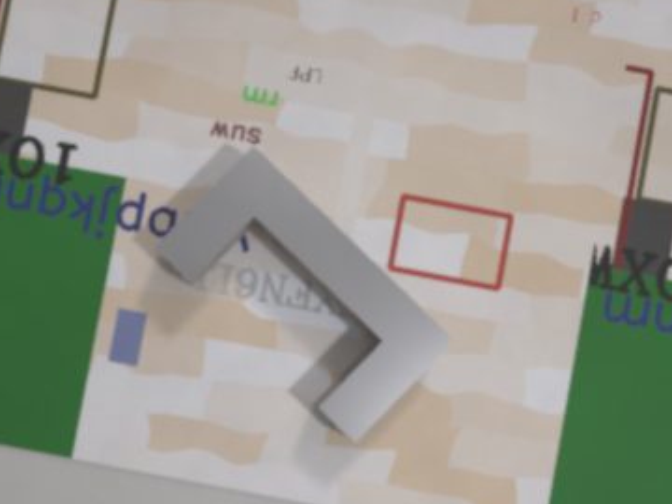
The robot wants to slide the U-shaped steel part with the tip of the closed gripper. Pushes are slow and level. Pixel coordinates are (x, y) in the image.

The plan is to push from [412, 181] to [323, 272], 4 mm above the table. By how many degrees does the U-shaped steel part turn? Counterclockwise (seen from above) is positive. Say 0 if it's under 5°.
0
